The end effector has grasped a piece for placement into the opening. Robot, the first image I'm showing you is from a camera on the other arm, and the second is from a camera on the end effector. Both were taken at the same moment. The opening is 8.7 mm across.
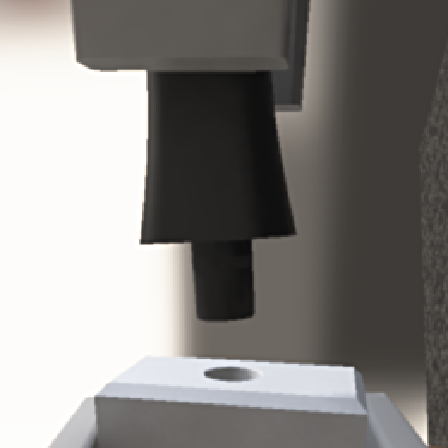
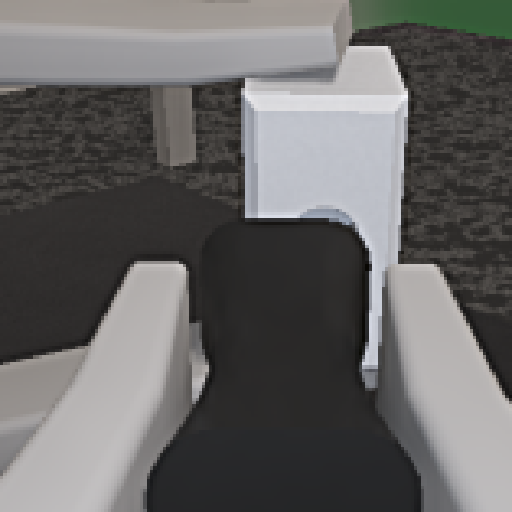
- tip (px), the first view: (225, 316)
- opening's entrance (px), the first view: (232, 373)
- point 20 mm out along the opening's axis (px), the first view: (234, 233)
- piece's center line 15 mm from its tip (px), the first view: (218, 198)
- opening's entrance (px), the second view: (324, 240)
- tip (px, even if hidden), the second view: (285, 270)
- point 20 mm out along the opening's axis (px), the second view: (330, 313)
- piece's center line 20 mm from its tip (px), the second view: (284, 342)
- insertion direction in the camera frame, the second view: [-0.01, -0.45, 0.89]
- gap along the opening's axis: 9 mm
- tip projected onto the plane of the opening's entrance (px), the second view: (285, 239)
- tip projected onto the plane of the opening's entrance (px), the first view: (225, 382)
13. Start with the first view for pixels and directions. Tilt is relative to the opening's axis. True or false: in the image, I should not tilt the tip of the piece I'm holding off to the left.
False
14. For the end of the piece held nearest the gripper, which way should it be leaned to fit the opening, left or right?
right
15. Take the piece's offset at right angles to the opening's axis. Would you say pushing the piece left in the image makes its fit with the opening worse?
Yes
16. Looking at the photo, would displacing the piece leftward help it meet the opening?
No
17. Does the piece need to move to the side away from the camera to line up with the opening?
Yes
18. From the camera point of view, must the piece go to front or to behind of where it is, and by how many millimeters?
To behind, 5 mm
